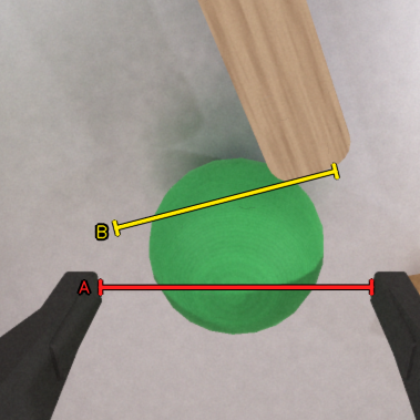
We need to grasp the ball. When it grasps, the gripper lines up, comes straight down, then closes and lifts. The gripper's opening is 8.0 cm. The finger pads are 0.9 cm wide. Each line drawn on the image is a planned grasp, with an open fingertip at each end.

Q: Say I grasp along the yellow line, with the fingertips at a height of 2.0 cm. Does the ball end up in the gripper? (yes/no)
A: yes
